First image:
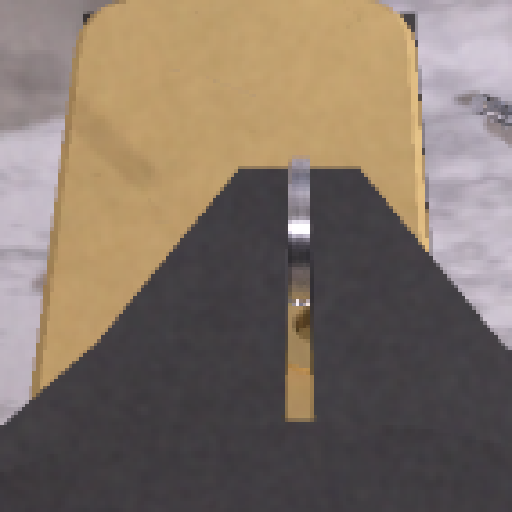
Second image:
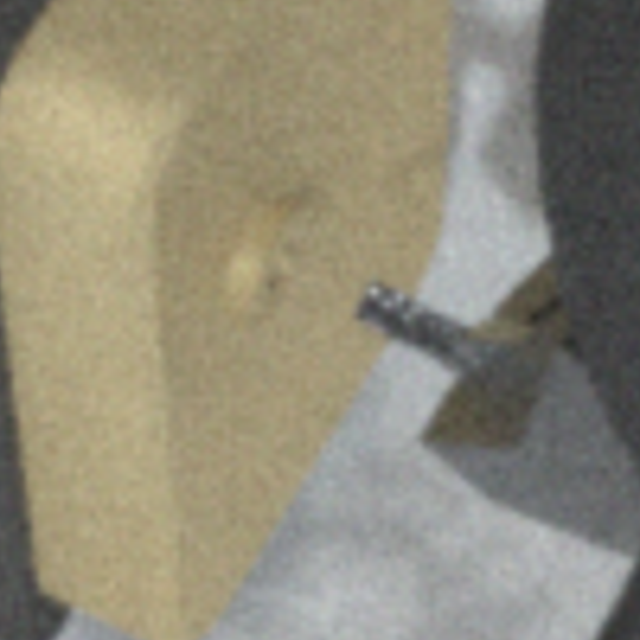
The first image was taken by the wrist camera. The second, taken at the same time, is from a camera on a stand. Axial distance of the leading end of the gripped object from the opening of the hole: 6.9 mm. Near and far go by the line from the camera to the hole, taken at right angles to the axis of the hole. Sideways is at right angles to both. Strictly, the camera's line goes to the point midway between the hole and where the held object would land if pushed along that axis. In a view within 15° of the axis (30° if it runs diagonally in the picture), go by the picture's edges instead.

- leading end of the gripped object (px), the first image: (298, 291)
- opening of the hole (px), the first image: (310, 322)
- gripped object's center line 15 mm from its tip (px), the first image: (299, 233)
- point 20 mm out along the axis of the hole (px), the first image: (312, 263)
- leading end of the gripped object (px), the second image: (363, 298)
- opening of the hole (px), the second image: (280, 268)
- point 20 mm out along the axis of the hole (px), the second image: (496, 370)
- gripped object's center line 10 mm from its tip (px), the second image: (470, 354)
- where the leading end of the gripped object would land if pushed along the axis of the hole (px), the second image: (290, 263)
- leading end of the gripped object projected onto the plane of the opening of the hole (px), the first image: (299, 311)
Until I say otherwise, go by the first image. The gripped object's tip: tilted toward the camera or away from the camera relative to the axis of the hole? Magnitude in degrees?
toward, 5°
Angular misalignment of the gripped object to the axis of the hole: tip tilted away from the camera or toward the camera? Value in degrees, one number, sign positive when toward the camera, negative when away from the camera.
5
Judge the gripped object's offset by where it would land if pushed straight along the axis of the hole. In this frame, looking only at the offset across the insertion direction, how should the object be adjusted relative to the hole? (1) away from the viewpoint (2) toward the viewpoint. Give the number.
2
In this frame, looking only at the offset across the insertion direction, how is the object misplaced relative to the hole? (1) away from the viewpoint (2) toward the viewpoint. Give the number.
1
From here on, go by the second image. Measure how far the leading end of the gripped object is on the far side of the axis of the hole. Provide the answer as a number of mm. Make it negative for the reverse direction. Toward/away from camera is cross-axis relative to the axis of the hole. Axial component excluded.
2.0
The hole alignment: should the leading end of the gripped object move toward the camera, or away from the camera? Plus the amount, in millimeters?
toward, 2.0 mm
